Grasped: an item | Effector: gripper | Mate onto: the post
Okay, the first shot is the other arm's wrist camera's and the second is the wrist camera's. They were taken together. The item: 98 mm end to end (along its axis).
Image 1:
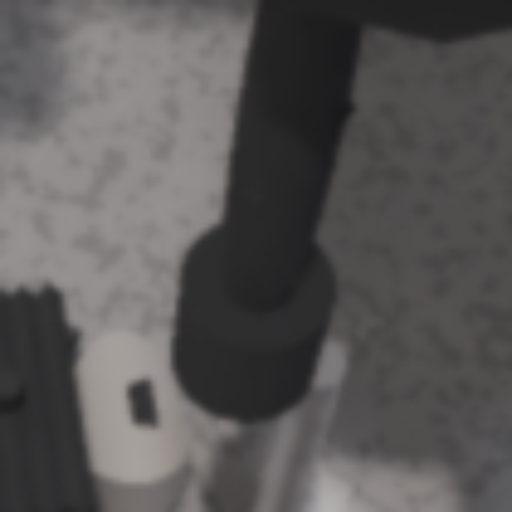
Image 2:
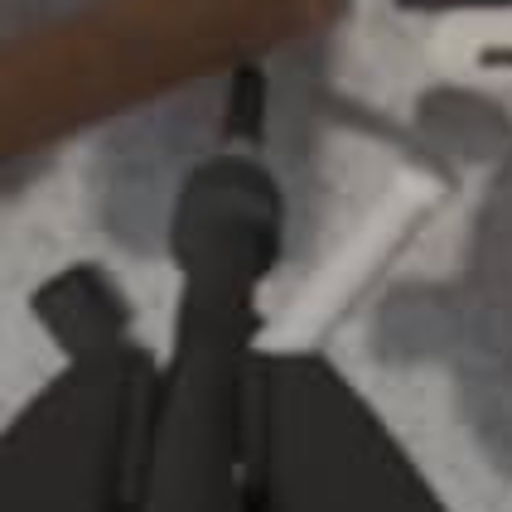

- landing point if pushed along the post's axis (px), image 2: (230, 206)
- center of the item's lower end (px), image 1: (243, 360)
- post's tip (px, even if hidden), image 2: (225, 258)
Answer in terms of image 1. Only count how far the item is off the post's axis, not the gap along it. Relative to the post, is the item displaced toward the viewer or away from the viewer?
Toward the viewer
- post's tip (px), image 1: (317, 362)
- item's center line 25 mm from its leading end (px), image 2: (220, 274)
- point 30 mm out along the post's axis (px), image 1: (369, 169)
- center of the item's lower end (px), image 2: (229, 206)
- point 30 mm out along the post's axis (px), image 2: (213, 349)
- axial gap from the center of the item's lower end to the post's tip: 0.2 mm
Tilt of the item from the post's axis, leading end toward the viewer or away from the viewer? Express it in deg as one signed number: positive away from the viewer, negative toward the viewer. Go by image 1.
0
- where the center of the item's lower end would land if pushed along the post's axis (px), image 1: (242, 361)
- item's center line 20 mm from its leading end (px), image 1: (266, 237)
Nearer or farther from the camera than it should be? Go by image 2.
nearer
